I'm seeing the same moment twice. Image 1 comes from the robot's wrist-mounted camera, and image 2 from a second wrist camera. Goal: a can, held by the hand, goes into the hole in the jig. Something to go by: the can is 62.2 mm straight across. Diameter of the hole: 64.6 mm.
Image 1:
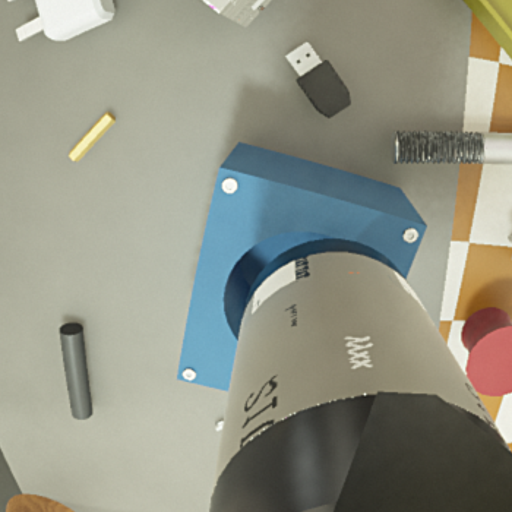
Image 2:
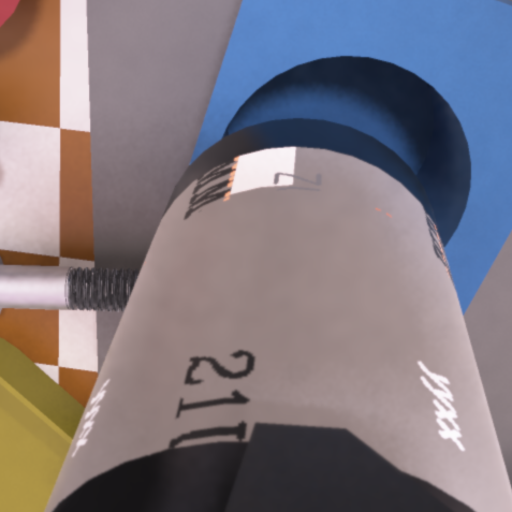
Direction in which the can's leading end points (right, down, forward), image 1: [-0.09, -0.39, 0.92]
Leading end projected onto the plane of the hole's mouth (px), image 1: (326, 291)
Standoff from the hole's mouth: 23.8 mm
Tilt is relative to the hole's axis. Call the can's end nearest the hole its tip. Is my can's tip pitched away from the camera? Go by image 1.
Yes.
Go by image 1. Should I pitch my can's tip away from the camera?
No.
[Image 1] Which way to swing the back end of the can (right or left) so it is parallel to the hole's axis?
Left
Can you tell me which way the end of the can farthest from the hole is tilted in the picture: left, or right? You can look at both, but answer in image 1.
Right
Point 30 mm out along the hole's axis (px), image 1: (301, 344)
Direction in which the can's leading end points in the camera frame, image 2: [0.14, -0.53, 0.84]
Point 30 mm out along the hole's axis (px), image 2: (346, 232)
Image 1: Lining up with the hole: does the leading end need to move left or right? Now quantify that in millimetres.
Left, 10.7 mm
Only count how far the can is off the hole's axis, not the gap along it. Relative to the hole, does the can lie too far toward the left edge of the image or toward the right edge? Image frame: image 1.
It lies too far toward the right edge.
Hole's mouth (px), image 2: (338, 187)
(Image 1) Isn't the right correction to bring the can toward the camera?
No
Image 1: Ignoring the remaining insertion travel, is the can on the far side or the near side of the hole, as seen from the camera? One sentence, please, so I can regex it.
It is on the near side.
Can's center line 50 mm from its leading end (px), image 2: (287, 380)
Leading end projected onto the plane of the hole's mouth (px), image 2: (295, 209)
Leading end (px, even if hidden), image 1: (329, 319)
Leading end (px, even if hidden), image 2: (295, 245)
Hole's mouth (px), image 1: (301, 305)
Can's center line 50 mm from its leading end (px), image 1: (343, 393)
